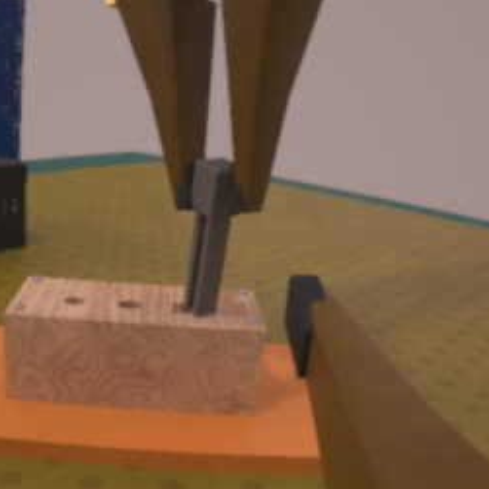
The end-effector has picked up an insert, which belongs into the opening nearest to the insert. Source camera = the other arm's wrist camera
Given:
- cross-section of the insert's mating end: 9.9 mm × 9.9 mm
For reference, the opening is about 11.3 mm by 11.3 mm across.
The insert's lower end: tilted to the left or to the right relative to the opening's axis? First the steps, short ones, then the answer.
Lower end at (199, 310)
50 mm back along its center line: (216, 197)
If it were straight, that would be at (208, 191)
The difference has a component of 8.1 px to the right
At about 2.56 px/mm, that's 8.1 / 2.56 = 3.2 mm
Its top leans asin(3.2 / 50) = 4° that way, so its lower end points to the left
So: left
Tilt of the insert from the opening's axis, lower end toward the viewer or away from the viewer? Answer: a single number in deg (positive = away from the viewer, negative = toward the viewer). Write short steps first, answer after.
If it were straight, the insert would be seen about 70° from end-on
It's seen about 61° from end-on
Its top leans 70 - 61 = 9° toward the viewer, so its lower end points away from the viewer
So: 9
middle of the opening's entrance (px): (185, 308)
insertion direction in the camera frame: [-0.05, 0.97, 0.25]
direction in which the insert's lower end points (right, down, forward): [-0.10, 0.91, 0.40]
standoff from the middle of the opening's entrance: 1.1 mm
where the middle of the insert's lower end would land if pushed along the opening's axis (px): (198, 313)
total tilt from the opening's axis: 10°
